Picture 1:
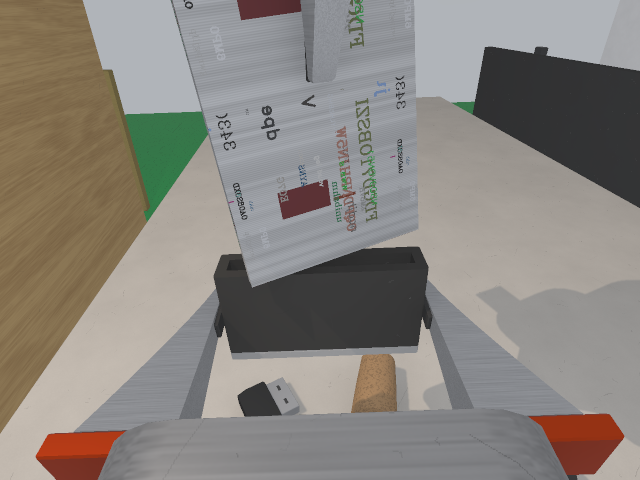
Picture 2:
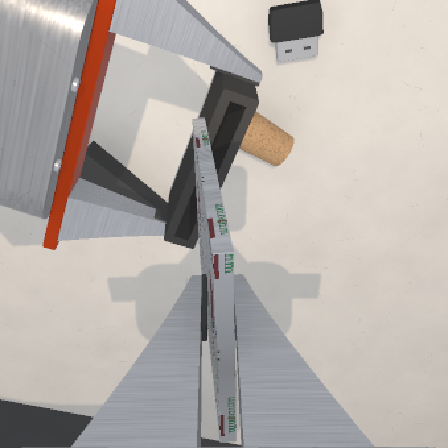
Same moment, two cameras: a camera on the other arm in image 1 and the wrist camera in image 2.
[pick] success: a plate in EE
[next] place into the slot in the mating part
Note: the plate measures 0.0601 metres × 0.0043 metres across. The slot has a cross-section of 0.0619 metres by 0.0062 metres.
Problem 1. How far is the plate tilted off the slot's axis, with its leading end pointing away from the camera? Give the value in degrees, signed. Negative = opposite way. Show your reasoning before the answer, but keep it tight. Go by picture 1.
If it were straight, the plate would be seen about 56° from end-on
It's seen about 59° from end-on
Its back end leans 59 - 56 = 3° further from the camera, so its leading end points nearer to the camera
=> -3

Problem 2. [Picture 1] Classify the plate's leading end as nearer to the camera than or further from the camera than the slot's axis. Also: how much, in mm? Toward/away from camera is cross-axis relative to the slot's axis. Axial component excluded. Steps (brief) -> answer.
Picture 1: leading end at (338, 253), slot at (320, 261)
Picture 2: leading end at (202, 193), slot at (207, 177)
Let g be the gap along the axis, d the offset away from picture 1's camera, and s the offset to the right in picture 1
s ≈ 6.1 mm
In picture 1 it looks 2.2 mm out along the axis: 0.82 g + 0.57 d - 0.02 s = 2.2
In picture 2 it looks -1.9 mm across the axis (right is positive): 0.93 d - 0.36 s = -1.9
Solving: g = 2.6 mm, d = 0.3 mm
=> Further, 0.3 mm

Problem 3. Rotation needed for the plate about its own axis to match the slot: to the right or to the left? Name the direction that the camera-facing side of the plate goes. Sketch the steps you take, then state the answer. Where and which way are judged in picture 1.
Across its leading end, its midline runs from (250, 284) to (414, 227)
Matched to the slot, that would run from (249, 265) to (429, 242)
So it's rolled about 22° to the right
=> Left

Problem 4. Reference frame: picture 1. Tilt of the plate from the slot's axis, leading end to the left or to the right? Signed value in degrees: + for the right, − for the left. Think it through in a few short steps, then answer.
Leading end at (338, 253)
50 mm back along its center line: (316, 96)
If it were straight, that would be at (335, 95)
The difference has a component of 19.1 px to the left
At about 3.77 px/mm, that's 19.1 / 3.77 = 5.1 mm
Its back end leans asin(5.1 / 50) = 6° that way, so its leading end points to the right
=> 6

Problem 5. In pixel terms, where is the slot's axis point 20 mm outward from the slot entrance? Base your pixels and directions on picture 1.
(317, 207)

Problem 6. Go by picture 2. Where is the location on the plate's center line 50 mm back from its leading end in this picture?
(213, 272)

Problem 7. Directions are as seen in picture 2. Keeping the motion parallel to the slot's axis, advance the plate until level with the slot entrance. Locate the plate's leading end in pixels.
(202, 190)

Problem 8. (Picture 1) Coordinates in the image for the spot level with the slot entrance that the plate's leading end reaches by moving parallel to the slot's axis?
(338, 260)

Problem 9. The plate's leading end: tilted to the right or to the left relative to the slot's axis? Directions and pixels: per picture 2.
Left

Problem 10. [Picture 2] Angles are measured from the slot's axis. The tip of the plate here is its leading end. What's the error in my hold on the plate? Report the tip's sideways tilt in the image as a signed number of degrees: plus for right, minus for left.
-4°
